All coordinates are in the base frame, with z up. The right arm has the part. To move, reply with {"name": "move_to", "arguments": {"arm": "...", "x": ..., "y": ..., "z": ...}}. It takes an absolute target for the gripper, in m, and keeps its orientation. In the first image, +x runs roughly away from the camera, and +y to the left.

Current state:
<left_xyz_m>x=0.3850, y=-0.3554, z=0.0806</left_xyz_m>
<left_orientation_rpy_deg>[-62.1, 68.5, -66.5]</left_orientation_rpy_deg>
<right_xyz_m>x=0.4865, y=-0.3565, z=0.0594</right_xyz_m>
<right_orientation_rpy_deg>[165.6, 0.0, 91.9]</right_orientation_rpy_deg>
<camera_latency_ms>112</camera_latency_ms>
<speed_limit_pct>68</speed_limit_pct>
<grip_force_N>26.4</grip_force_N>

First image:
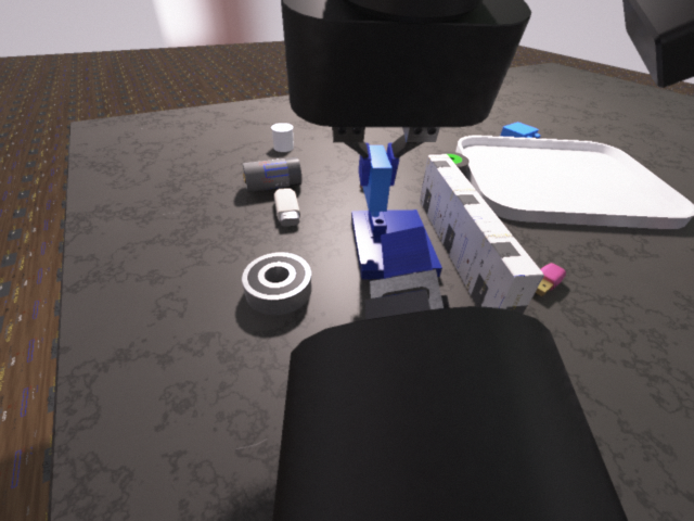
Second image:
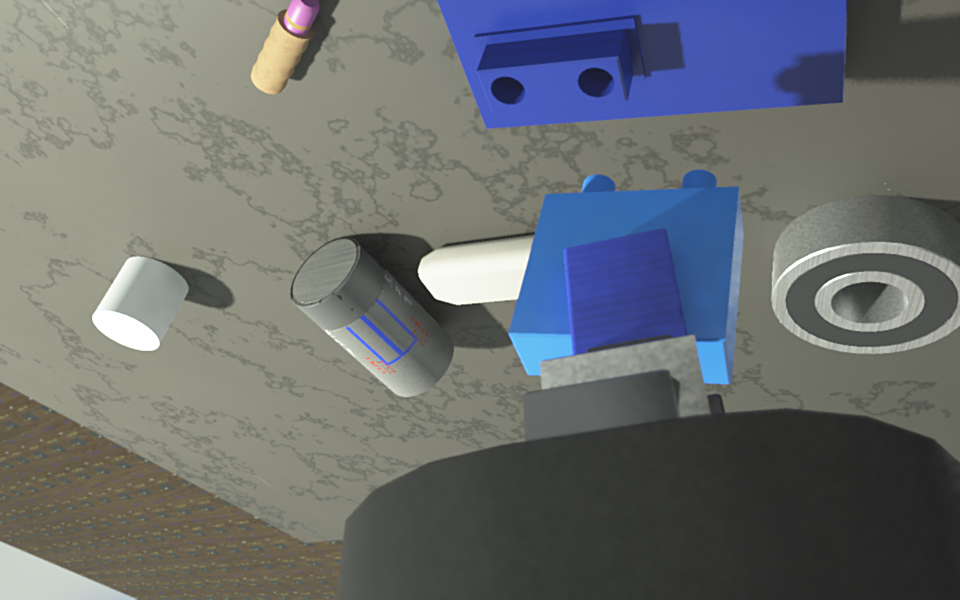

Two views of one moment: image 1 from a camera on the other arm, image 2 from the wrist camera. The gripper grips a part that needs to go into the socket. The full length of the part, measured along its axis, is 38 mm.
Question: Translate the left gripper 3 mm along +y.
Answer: {"name": "move_to", "arguments": {"arm": "left", "x": 0.3850, "y": -0.3524, "z": 0.0806}}
